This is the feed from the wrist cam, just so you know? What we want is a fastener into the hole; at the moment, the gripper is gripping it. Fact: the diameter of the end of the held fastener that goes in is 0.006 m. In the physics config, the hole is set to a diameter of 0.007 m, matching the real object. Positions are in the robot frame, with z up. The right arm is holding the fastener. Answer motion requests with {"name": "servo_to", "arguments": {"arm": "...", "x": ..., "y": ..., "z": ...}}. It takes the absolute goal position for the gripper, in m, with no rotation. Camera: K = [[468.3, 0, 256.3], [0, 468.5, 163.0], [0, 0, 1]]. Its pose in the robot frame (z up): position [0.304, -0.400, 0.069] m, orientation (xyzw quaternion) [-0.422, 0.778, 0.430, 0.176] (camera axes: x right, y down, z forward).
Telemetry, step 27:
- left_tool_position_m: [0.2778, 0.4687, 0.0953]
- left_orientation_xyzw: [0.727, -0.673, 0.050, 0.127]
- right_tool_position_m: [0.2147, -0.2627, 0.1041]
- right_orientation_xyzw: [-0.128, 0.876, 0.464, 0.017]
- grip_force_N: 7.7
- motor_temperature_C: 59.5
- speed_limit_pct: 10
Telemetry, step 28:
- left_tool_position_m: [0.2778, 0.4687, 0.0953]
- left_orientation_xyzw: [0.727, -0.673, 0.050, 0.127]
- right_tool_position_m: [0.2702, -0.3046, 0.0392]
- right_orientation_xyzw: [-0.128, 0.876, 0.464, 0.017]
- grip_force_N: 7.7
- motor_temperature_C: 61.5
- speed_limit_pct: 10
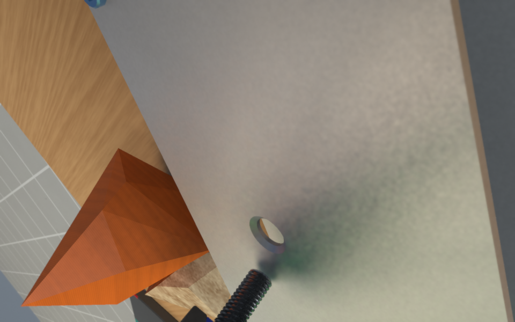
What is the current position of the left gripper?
[0.2778, 0.4687, 0.0953]
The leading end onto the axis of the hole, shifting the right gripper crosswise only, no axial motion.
{"name": "servo_to", "arguments": {"arm": "right", "x": 0.2788, "y": -0.3149, "z": 0.0392}}
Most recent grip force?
7.7 N
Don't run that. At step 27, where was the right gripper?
[0.2147, -0.2627, 0.1041]
